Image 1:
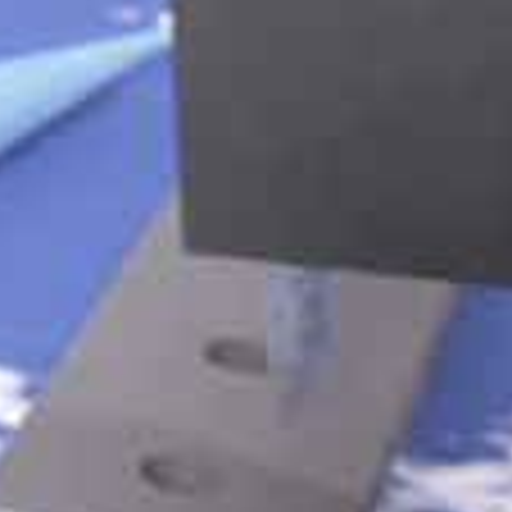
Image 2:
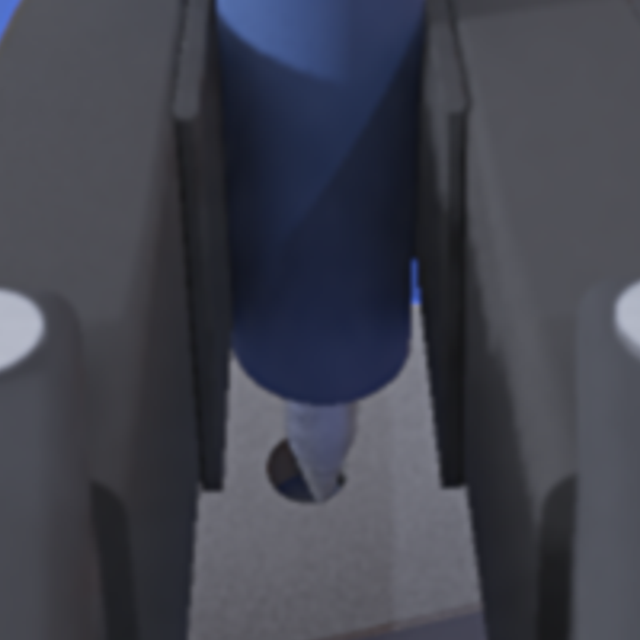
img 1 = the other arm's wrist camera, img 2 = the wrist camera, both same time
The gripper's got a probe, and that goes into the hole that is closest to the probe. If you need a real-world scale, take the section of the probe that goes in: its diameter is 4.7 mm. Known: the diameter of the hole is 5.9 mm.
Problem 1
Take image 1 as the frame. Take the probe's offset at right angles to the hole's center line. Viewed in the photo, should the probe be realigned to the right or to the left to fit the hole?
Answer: Left

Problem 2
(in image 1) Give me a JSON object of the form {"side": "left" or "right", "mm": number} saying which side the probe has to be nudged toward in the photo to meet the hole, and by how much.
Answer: {"side": "left", "mm": 6.5}

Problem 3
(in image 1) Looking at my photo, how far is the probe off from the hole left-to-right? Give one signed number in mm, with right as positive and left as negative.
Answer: +6.5 mm

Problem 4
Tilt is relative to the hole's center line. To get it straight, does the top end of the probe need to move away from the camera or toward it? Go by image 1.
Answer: Toward

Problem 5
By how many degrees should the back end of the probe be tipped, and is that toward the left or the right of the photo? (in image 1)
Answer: 5°, toward the right.

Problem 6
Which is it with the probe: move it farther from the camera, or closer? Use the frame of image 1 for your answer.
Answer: Move it farther from the camera, 1.5 mm.
